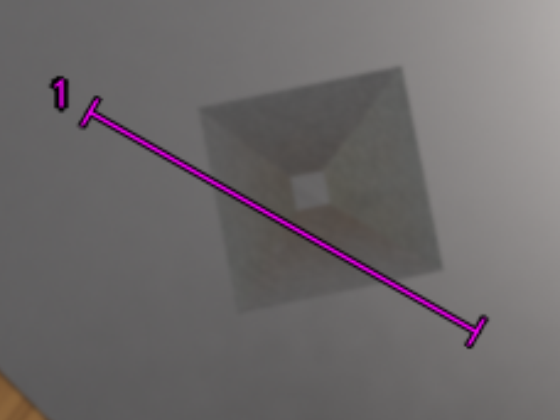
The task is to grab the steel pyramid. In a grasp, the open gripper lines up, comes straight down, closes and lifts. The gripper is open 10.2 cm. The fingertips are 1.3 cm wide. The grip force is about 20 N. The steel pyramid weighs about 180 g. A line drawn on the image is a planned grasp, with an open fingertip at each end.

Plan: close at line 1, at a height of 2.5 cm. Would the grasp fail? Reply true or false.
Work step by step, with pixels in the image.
Open fingertips: (89, 112) and (476, 331)
Way in: clear.
Between the pads: nothing. They close 0.2 cm short of it.
Answer: true
